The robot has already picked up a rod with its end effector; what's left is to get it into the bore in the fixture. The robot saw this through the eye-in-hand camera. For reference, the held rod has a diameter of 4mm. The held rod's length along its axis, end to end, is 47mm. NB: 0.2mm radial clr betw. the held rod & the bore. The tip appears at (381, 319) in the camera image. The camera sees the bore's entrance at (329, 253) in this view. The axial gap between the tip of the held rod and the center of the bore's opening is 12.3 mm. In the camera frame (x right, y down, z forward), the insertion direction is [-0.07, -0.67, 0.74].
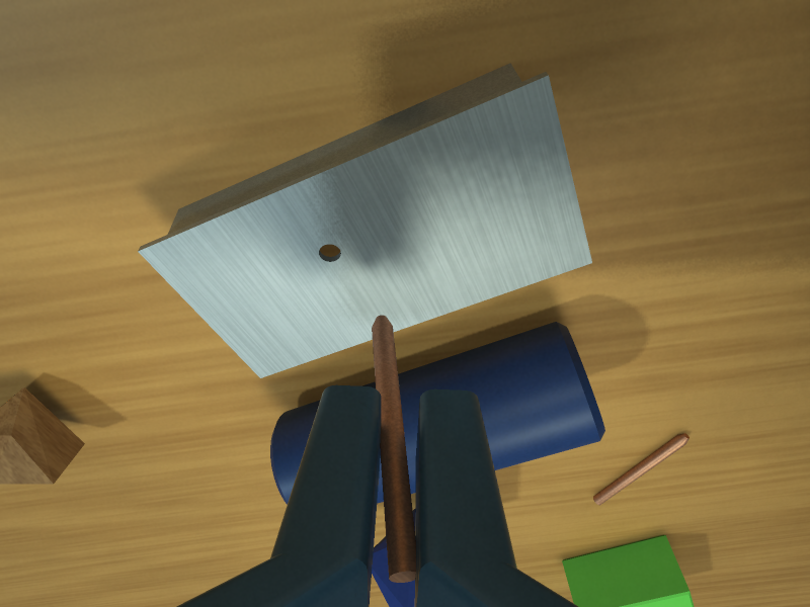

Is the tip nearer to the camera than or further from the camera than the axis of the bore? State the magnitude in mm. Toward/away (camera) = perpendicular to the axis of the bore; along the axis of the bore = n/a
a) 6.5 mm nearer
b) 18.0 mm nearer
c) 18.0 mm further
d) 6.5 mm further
d
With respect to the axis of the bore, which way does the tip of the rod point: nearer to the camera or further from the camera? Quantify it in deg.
2 degrees nearer
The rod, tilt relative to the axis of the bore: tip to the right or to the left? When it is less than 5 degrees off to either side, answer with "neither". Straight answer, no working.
neither
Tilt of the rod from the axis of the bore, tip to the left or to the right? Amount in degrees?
2 degrees left
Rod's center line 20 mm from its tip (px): (389, 405)
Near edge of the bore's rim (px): (329, 244)
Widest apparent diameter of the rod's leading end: 11 px
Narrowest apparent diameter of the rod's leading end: 8 px
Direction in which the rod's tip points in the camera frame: [-0.09, -0.70, 0.71]
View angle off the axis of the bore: 37 degrees
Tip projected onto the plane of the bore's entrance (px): (379, 278)
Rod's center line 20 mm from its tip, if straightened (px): (386, 402)
